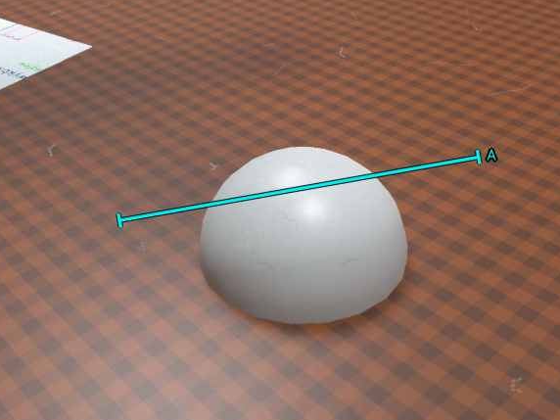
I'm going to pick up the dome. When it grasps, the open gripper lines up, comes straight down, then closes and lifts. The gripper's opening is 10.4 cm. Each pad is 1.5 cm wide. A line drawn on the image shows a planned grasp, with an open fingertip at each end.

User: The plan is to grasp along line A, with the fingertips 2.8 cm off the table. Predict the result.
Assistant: It slips out of the fingers as they lift.
